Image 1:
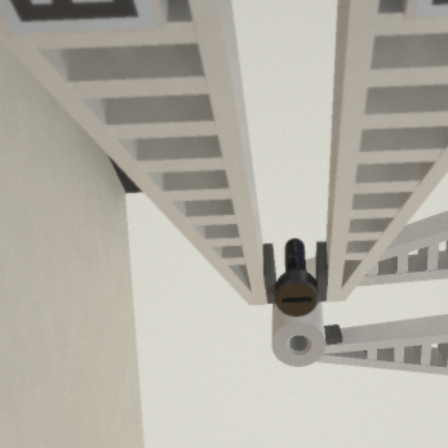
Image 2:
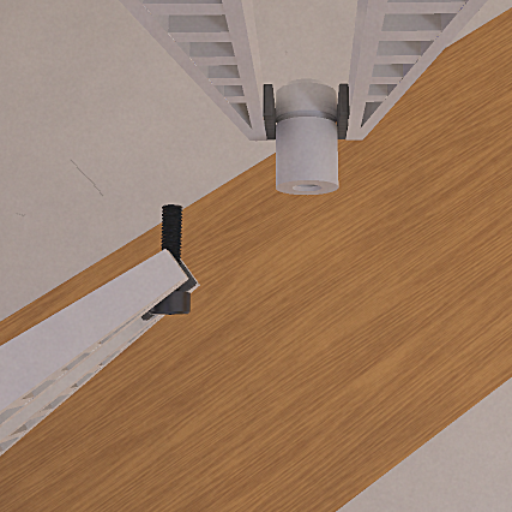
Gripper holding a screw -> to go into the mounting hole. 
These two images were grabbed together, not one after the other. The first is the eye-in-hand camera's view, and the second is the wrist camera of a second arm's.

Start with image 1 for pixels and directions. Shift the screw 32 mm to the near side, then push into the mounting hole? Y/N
No. That move goes the wrong way. Shift the screw 32 mm to the far side. Then push it straight in.
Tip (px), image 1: [294, 246]
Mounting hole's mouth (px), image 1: [298, 345]
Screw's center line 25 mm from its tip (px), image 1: [296, 299]
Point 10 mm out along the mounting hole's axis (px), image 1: [299, 365]
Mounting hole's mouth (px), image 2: [307, 187]
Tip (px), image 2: [172, 206]
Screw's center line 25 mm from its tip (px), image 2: [169, 312]
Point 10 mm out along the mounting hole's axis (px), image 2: [307, 228]
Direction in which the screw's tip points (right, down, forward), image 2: [-0.01, -0.98, 0.18]
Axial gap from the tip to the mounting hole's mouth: 4 mm
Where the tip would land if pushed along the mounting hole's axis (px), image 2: [173, 188]
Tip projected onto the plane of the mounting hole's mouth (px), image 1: [294, 239]
